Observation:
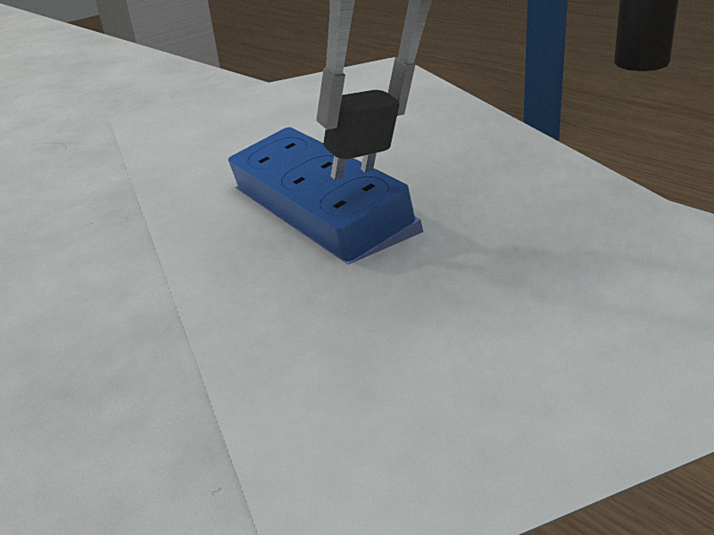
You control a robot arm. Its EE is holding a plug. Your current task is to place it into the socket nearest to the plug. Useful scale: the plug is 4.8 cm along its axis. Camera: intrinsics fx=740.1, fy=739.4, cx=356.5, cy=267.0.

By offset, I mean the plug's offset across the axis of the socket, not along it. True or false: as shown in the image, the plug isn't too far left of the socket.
True
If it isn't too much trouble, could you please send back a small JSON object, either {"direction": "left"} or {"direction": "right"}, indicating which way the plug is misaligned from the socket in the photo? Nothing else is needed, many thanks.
{"direction": "right"}
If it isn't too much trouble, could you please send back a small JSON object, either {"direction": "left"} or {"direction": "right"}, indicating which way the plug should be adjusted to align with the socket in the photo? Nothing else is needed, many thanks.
{"direction": "left"}
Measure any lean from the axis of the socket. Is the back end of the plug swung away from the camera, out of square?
No
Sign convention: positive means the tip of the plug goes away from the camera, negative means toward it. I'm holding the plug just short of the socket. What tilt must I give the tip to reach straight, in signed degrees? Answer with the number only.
-4
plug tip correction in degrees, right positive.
22
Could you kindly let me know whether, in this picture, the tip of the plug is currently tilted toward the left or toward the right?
The tip is tilted toward the left.
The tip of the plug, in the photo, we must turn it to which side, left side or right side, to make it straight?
right
